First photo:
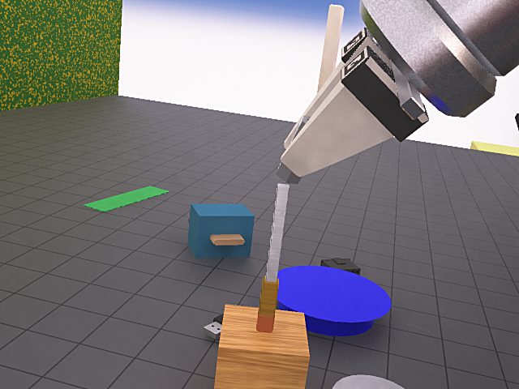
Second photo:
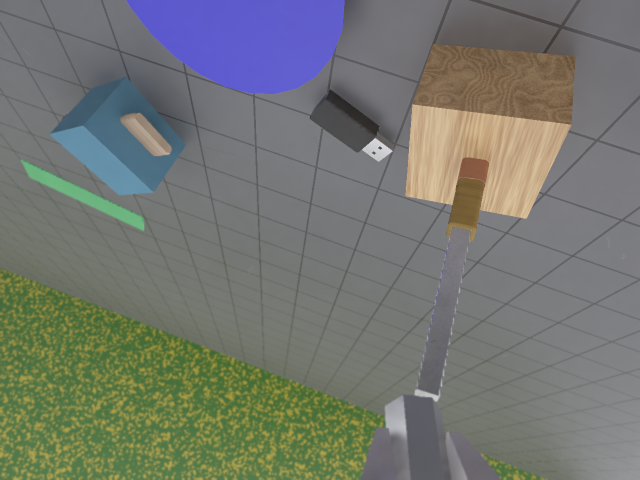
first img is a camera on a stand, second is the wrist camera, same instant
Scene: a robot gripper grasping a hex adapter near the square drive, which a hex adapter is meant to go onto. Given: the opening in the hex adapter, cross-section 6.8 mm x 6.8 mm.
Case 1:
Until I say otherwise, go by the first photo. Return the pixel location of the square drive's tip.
(283, 185)
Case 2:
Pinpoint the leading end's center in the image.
(287, 176)
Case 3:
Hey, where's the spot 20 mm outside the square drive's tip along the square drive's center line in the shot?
(288, 149)
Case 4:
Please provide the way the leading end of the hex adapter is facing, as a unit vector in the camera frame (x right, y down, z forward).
[-0.37, 0.77, 0.52]
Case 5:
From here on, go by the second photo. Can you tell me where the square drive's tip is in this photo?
(426, 395)
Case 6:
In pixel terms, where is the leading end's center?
(412, 407)
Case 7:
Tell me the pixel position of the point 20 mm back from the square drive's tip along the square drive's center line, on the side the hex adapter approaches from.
(410, 472)
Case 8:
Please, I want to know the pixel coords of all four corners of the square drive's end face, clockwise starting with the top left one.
(416, 389), (439, 396), (436, 401), (414, 394)
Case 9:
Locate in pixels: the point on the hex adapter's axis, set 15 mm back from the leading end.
(418, 465)
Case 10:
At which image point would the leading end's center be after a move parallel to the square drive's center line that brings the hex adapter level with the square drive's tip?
(416, 390)
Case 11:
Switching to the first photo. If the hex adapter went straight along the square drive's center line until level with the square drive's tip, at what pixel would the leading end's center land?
(286, 184)
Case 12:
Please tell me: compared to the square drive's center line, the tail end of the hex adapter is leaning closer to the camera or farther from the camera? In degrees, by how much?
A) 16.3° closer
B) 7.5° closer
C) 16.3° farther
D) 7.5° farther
A
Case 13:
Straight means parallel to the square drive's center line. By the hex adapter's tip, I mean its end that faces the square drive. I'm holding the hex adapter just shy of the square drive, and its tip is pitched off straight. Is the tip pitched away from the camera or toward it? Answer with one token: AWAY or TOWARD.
AWAY
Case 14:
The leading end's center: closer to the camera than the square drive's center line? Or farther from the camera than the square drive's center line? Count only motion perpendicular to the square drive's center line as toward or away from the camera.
Farther
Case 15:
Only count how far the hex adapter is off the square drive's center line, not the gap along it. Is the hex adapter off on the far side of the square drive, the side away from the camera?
Yes
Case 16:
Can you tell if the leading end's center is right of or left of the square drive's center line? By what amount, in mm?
Right, 1.6 mm
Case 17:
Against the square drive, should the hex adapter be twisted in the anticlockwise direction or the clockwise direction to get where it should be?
clockwise
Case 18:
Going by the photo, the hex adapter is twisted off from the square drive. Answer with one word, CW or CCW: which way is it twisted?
CCW
